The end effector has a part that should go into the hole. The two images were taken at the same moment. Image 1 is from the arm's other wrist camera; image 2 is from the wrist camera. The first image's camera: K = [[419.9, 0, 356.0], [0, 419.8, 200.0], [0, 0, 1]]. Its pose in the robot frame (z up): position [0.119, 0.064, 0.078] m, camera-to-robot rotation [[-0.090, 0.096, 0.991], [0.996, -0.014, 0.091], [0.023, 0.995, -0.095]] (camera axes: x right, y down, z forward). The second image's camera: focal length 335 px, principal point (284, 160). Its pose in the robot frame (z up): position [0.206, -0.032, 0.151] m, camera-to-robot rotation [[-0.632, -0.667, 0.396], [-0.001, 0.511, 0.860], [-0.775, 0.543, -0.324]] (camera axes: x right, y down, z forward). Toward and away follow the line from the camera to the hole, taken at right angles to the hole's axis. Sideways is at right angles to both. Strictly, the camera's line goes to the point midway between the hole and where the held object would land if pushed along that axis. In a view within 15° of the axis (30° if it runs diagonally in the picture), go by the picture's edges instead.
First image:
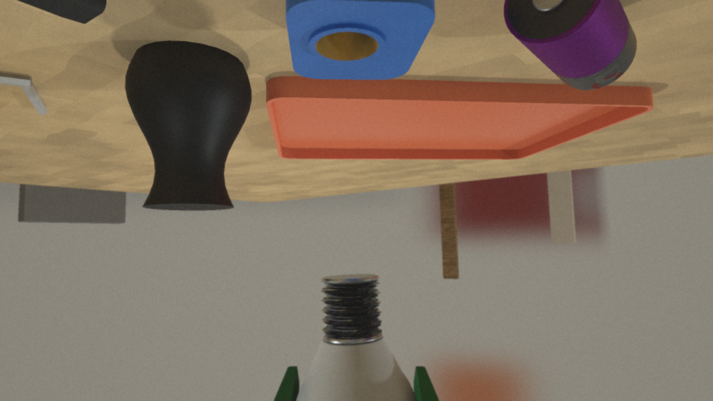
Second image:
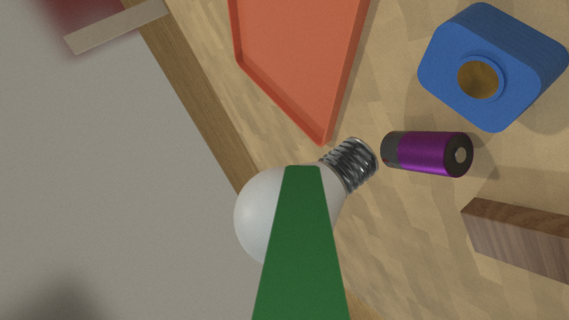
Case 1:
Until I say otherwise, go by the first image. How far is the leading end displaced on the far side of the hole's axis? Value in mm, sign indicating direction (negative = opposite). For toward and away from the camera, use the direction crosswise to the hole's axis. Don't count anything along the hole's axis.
4.7

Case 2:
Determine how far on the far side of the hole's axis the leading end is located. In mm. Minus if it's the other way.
4.7
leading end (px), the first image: (350, 276)
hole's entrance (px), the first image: (346, 47)
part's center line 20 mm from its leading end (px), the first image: (353, 349)
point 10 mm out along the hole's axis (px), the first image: (347, 81)
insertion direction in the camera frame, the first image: [-0.02, -1.00, 0.09]
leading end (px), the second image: (362, 154)
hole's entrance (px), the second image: (476, 80)
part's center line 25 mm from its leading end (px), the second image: (312, 194)
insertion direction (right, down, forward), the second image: [0.78, -0.54, 0.32]
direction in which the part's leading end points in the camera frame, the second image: [0.77, -0.56, 0.30]
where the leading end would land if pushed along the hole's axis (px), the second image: (467, 73)
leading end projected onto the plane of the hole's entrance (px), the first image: (345, 54)
